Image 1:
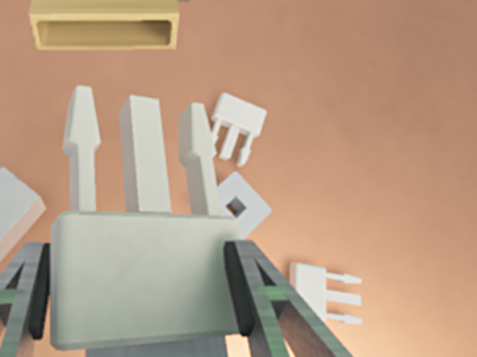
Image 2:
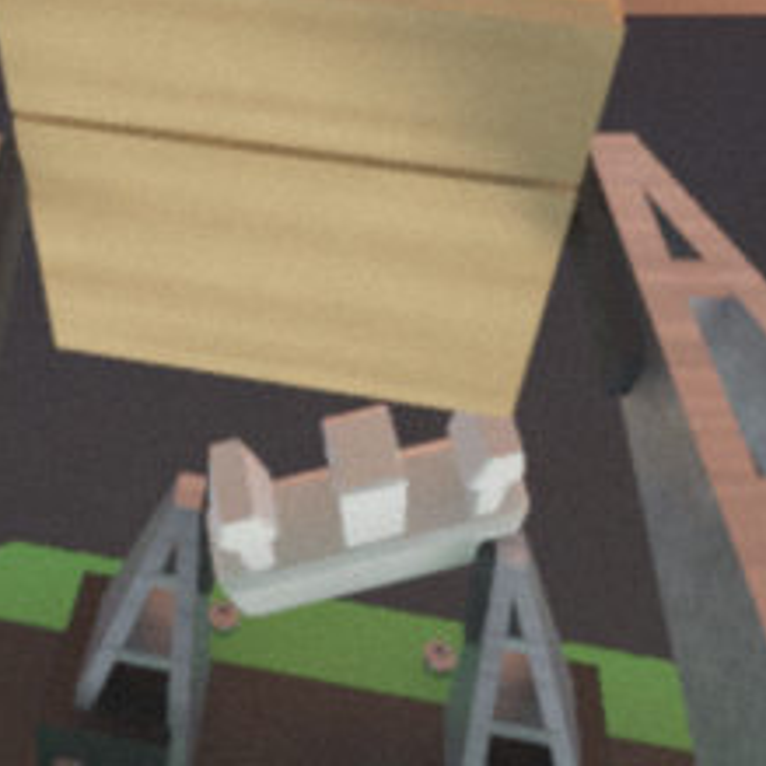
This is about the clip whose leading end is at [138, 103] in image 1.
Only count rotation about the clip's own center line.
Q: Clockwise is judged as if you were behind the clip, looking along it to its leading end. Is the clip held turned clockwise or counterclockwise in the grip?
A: Clockwise
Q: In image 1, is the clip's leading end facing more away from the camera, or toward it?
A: Away
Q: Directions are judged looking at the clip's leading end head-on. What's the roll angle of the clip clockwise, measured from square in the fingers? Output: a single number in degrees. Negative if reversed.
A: -20
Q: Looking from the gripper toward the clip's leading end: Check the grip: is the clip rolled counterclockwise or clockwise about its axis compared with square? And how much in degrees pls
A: Clockwise, 20°
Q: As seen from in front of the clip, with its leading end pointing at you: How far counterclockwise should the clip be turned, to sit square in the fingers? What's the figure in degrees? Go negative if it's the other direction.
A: -20
